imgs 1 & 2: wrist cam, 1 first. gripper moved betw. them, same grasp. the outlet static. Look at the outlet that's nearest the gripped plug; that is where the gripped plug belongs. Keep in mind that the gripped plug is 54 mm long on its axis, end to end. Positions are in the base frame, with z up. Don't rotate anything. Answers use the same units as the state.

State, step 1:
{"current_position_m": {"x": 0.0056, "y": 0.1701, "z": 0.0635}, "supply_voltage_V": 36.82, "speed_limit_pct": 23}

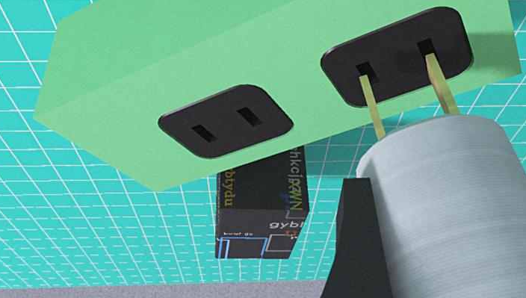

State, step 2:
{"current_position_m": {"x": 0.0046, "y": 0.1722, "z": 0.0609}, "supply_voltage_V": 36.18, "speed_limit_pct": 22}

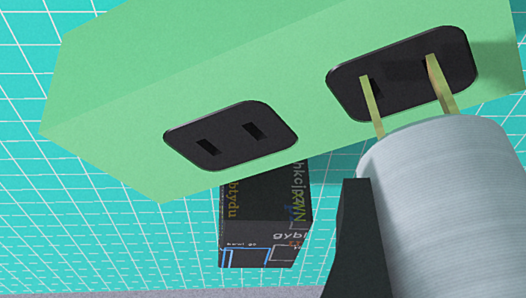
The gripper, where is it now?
{"x": 0.0046, "y": 0.1722, "z": 0.0609}
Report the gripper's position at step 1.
{"x": 0.0056, "y": 0.1701, "z": 0.0635}
